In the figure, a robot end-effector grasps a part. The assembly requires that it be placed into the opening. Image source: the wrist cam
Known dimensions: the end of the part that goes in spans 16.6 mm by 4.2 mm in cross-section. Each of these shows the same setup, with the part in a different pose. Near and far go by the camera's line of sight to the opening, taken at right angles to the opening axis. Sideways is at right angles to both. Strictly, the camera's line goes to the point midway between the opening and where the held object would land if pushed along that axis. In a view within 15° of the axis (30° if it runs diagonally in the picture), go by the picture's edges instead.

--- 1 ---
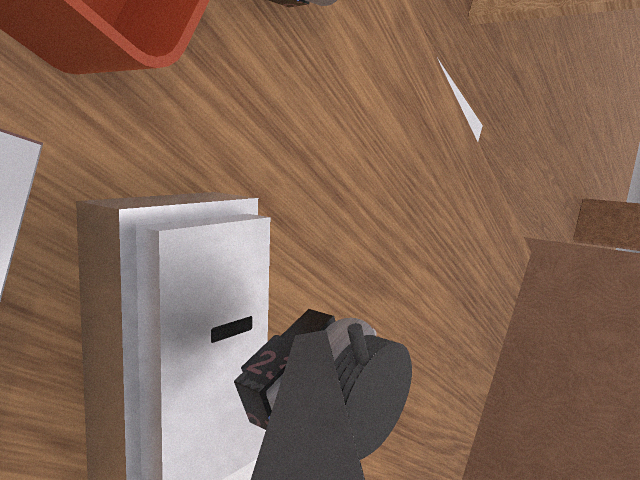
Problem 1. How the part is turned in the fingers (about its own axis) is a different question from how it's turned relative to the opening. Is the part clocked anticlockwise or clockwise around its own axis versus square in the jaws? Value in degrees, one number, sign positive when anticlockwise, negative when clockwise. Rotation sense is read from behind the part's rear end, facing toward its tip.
0.0
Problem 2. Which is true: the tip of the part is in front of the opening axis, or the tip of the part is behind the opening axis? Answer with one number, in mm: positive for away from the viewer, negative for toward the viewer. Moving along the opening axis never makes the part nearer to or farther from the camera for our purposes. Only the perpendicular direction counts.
5.0
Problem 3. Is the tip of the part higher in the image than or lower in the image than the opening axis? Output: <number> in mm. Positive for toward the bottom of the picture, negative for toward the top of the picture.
4.5
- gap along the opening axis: 9.9 mm

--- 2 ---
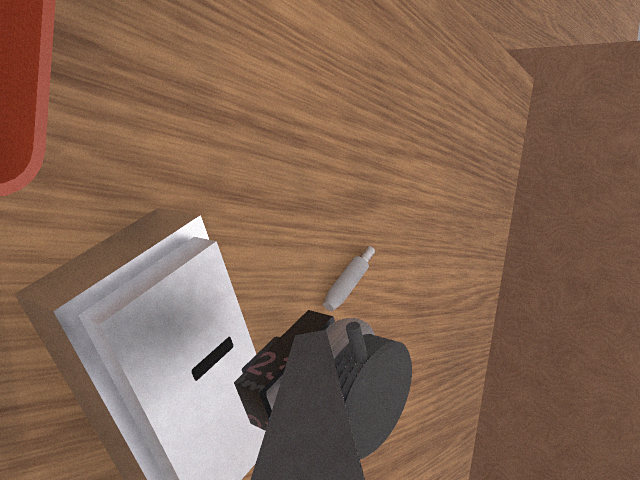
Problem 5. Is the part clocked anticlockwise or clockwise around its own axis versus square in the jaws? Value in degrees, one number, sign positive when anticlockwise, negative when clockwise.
0.0
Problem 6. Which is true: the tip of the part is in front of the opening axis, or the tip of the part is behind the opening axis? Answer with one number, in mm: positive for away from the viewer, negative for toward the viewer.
3.7
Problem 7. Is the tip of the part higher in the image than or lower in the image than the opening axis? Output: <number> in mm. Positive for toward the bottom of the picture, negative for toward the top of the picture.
-5.4
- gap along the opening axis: 14.6 mm

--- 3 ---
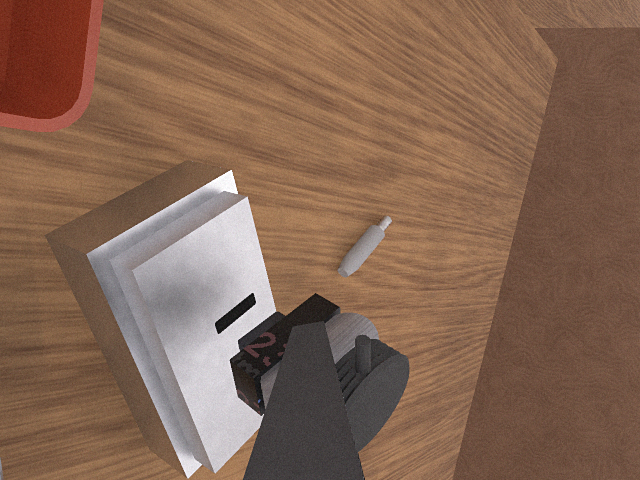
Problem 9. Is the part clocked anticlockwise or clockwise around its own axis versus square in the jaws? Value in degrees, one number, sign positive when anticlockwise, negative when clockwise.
-0.7
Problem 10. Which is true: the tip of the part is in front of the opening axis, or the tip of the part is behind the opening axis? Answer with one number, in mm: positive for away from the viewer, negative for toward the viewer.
-1.2
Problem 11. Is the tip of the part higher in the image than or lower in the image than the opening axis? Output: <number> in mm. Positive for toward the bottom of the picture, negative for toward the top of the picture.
1.9
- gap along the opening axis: 12.0 mm

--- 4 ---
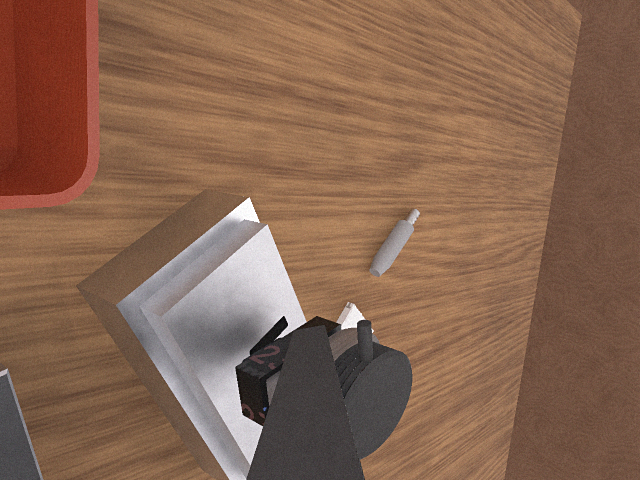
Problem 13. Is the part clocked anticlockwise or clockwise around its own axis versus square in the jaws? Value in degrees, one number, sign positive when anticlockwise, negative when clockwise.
-11.3
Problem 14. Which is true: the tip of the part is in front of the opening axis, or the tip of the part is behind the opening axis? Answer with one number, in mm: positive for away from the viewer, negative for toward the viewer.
-4.2
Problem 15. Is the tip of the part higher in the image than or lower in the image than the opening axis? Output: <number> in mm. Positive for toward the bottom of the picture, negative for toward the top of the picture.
5.3
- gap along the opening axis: 3.7 mm

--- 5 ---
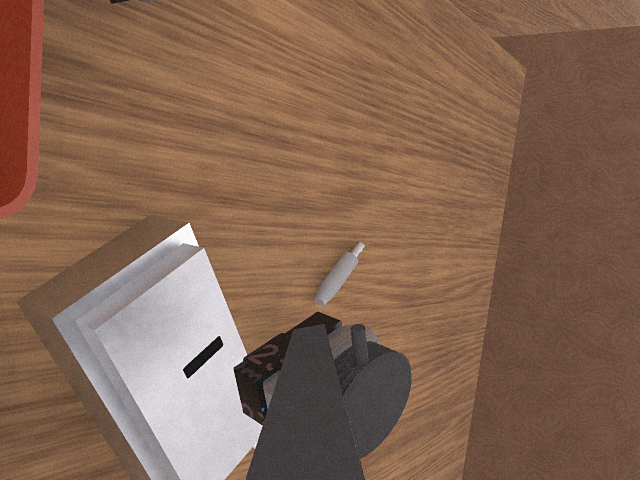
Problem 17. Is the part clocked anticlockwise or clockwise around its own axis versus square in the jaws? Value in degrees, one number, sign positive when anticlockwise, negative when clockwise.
-7.1
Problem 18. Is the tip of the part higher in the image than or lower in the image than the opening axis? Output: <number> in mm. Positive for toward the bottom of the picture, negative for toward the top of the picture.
-8.7
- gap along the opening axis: 25.0 mm

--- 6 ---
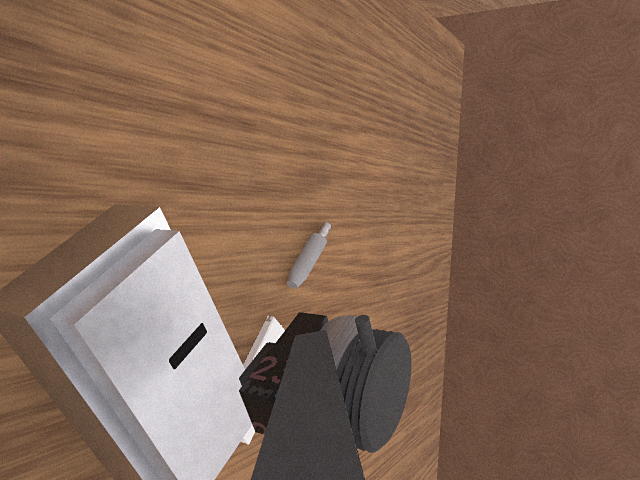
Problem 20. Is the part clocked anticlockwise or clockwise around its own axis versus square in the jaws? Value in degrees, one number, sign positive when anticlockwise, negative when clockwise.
-0.1
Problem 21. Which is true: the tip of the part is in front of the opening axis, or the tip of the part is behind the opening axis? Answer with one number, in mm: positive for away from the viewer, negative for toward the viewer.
3.0
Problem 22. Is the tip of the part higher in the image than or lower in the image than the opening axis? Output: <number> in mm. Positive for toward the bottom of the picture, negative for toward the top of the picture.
0.7
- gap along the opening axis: 24.9 mm
